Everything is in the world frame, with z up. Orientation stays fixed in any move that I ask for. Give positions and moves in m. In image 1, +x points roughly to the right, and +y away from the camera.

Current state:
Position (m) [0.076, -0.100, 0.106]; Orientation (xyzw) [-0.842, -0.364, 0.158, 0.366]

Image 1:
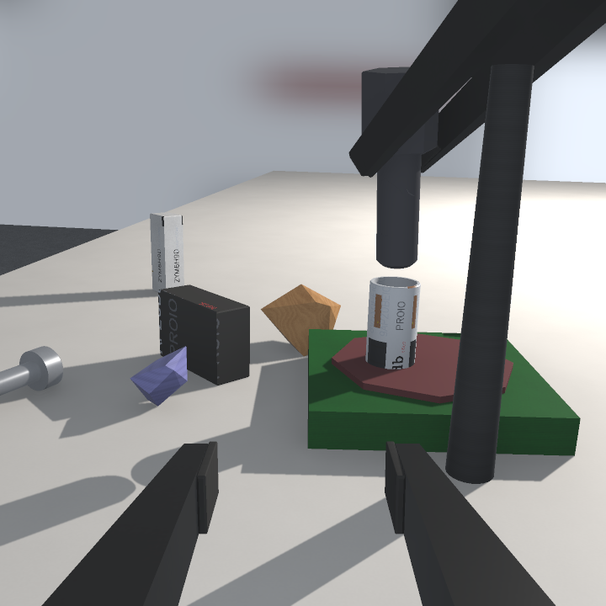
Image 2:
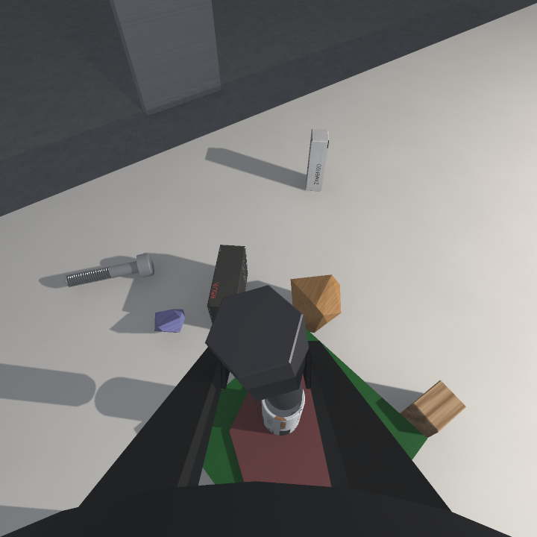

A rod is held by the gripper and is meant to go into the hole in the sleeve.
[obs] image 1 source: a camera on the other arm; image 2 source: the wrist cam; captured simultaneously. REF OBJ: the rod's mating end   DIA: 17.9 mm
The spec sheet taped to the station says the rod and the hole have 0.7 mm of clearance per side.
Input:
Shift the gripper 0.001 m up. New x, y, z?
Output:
[0.076, -0.100, 0.107]
